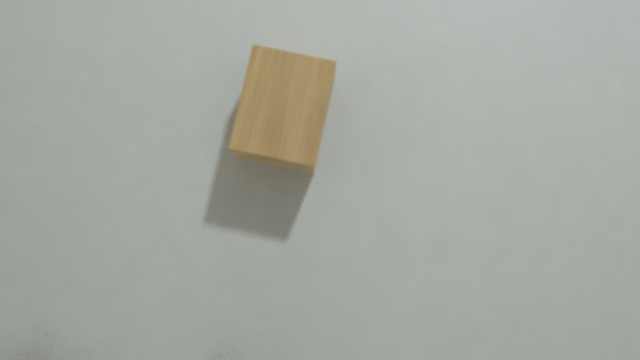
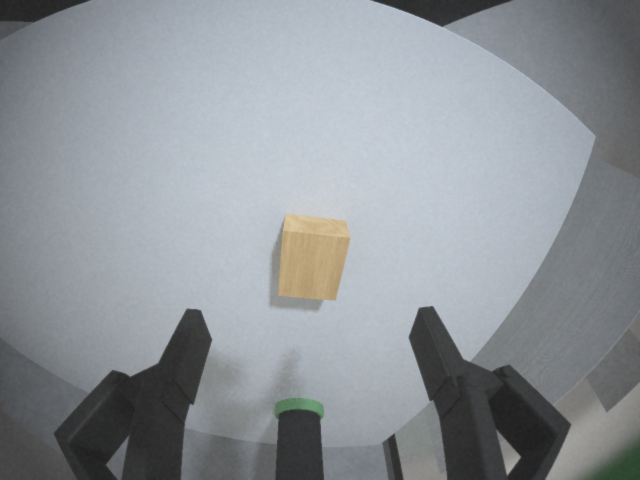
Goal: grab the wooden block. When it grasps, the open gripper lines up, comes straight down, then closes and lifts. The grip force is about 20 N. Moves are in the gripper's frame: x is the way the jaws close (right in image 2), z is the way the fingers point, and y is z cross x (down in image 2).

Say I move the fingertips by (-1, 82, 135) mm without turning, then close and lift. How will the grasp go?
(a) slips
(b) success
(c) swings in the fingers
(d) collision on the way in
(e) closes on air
b

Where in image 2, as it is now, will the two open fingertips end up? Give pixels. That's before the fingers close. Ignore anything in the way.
(264, 279) and (351, 278)

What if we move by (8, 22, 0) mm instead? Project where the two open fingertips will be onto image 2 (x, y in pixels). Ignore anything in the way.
(235, 356) and (417, 351)

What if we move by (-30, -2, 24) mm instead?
(166, 282) and (337, 285)

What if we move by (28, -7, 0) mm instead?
(271, 317) and (473, 305)

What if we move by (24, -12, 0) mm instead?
(259, 308) and (469, 298)
